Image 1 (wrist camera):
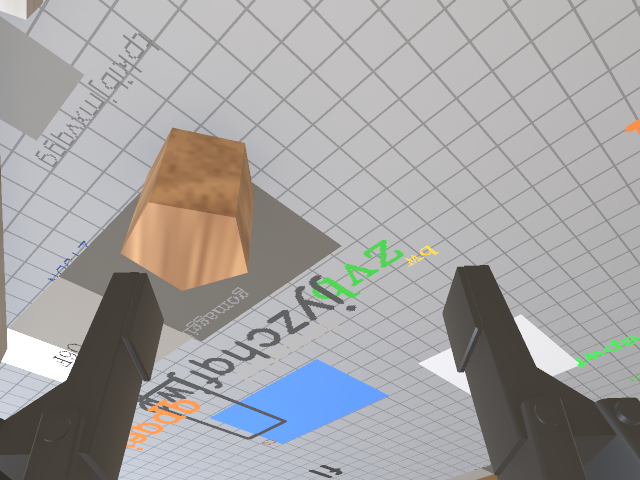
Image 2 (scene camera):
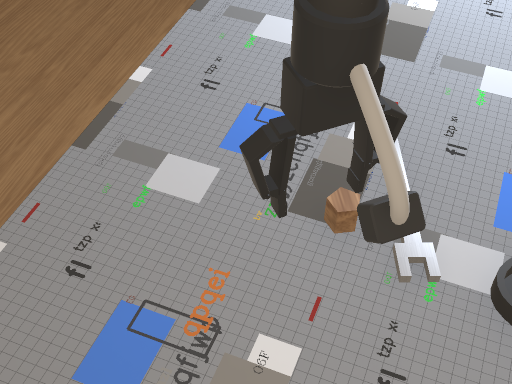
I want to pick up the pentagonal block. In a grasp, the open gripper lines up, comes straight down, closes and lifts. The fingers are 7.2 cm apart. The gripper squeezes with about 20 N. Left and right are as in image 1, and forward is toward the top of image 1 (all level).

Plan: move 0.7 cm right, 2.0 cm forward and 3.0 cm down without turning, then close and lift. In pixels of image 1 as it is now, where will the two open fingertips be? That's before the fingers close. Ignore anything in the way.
(188, 154) and (465, 151)

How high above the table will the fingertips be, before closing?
1.6 cm

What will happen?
A finger hits the pentagonal block on the way in.
